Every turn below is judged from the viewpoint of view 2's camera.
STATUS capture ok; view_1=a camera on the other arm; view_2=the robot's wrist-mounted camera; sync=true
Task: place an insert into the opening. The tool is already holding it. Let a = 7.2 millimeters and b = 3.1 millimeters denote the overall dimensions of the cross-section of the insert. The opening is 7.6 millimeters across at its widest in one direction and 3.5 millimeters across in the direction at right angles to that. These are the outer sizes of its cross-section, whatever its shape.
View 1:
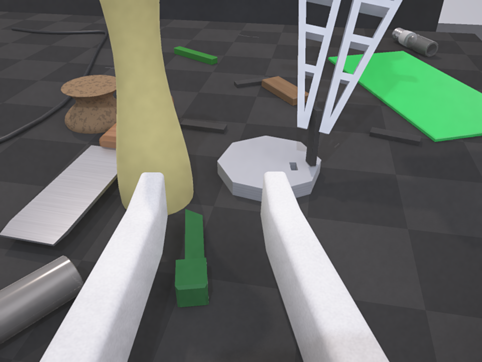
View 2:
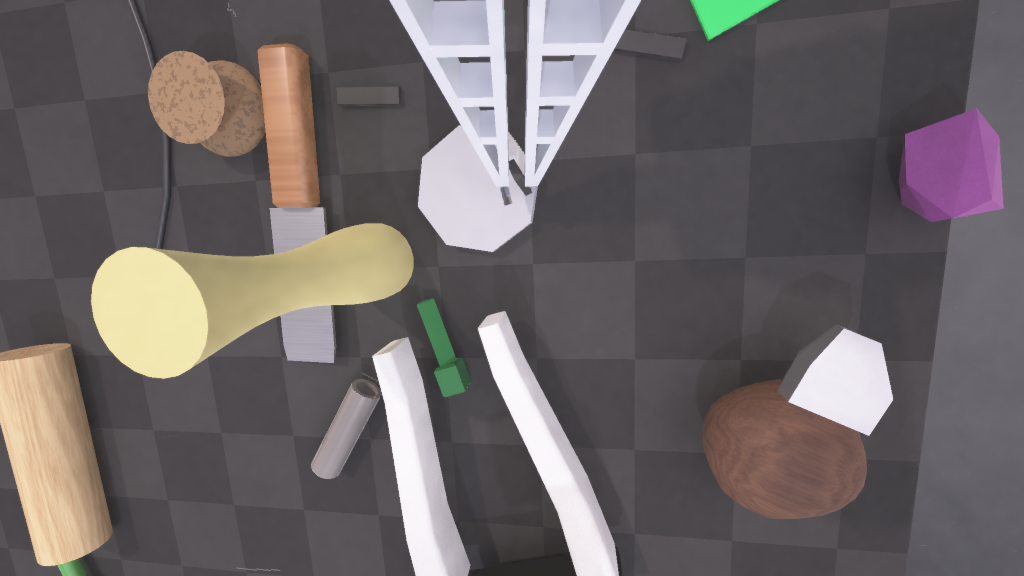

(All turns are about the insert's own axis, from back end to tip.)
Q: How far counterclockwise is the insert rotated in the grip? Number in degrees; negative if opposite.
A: 25
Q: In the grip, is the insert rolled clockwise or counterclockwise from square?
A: counterclockwise
